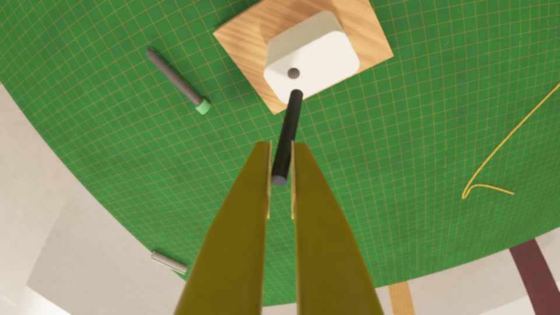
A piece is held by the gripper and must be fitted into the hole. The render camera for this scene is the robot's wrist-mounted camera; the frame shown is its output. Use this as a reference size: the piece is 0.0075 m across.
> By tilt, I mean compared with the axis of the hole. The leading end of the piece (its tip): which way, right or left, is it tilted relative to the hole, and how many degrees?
Right, 10°
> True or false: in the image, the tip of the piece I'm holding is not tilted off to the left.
True
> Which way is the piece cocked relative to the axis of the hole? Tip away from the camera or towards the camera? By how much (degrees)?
8 deg towards
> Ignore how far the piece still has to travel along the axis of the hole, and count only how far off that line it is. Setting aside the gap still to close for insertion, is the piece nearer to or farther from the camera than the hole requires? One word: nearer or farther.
farther
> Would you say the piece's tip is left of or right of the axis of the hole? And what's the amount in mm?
1 mm right
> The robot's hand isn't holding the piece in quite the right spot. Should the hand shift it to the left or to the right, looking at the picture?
It should shift it to the left.
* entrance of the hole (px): [293, 73]
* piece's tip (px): [296, 94]
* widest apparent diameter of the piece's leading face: 13 px
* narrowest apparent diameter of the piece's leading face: 10 px
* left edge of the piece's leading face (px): [290, 93]
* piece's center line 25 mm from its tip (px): [290, 124]
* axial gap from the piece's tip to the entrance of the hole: 17 mm
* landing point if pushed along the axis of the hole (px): [295, 81]
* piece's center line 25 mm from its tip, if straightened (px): [298, 118]
